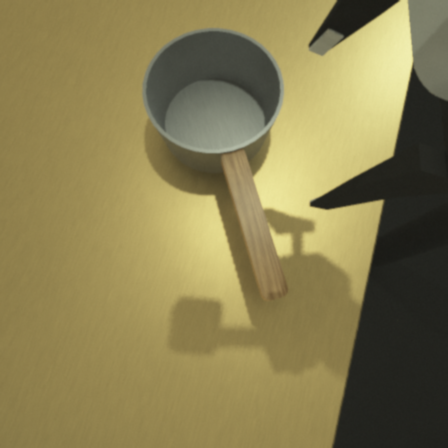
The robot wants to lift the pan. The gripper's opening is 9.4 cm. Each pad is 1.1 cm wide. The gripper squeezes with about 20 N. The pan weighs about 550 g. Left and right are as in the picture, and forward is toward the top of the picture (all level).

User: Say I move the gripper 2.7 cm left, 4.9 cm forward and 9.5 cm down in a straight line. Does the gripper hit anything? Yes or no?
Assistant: No
